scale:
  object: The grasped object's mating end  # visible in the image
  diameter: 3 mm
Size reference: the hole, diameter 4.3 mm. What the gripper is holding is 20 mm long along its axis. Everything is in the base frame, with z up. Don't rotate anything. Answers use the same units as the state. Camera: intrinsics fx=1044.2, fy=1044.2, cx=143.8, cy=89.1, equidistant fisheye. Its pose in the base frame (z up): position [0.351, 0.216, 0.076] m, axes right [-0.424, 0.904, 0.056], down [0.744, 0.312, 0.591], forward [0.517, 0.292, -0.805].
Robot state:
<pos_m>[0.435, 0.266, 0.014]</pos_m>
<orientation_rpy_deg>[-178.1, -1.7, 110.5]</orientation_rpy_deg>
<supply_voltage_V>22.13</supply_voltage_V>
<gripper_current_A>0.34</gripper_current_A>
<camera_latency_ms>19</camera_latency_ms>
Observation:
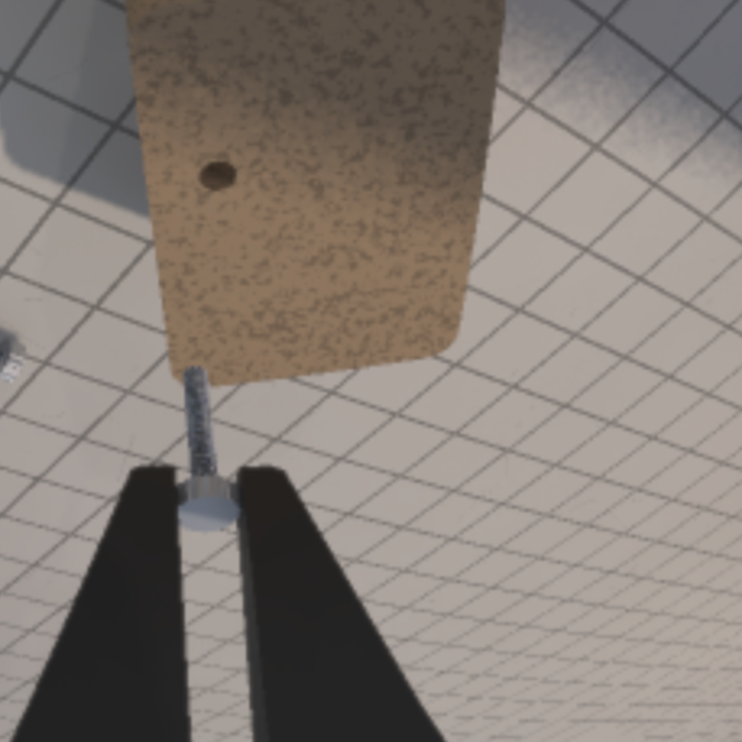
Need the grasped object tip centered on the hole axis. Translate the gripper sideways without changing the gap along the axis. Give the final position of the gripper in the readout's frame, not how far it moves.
[0.413, 0.258, 0.014]
